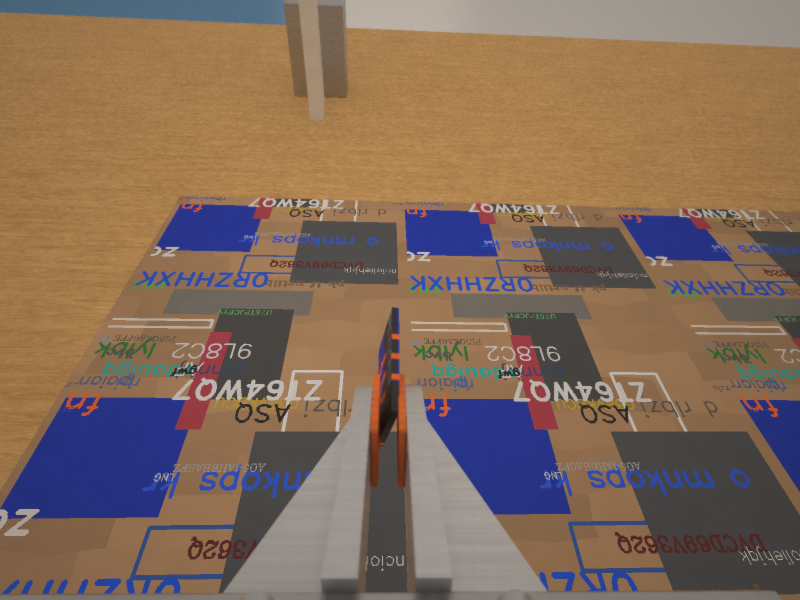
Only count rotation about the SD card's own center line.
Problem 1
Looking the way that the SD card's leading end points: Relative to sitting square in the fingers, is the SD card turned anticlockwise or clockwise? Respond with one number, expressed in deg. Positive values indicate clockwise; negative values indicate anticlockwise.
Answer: 9.8
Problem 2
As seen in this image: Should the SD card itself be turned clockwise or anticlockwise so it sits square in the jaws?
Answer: anticlockwise
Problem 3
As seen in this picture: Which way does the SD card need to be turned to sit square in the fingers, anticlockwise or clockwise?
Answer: anticlockwise
